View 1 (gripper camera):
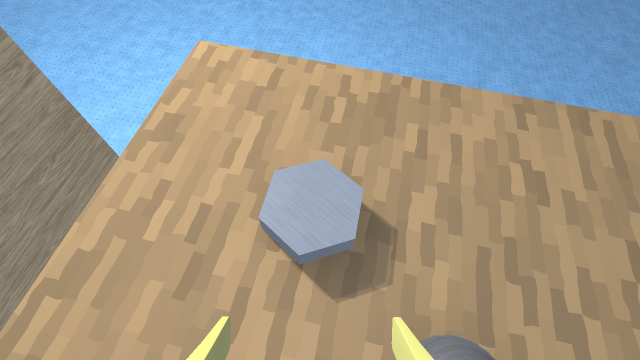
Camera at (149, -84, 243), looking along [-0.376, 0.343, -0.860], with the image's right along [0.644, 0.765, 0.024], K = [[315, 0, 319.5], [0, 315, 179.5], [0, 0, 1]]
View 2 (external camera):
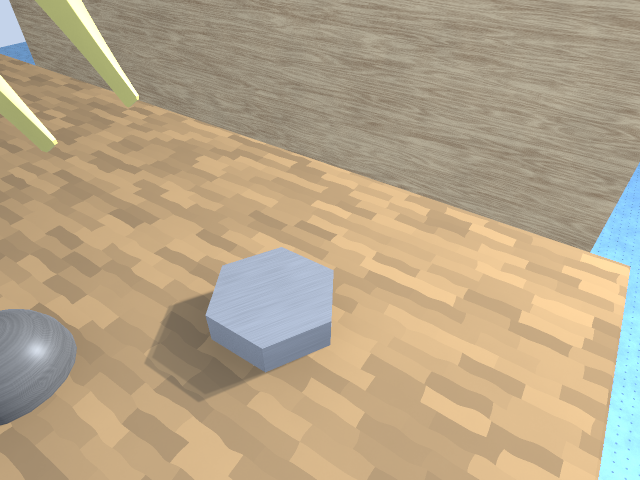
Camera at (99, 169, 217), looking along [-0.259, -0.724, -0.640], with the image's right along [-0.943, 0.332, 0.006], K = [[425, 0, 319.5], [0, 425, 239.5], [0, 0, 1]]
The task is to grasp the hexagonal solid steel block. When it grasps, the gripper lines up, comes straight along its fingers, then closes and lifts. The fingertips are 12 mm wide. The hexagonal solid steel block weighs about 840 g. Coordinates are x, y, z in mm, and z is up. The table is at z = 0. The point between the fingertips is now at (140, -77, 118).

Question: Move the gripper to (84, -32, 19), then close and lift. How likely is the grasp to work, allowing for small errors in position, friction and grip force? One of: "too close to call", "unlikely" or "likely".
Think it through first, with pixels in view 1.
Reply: Open fingertips: (271, 236) and (349, 237)
Their height above the table: 19 mm
Way in: a finger hits the hexagonal solid steel block at (350, 239).
Answer: unlikely
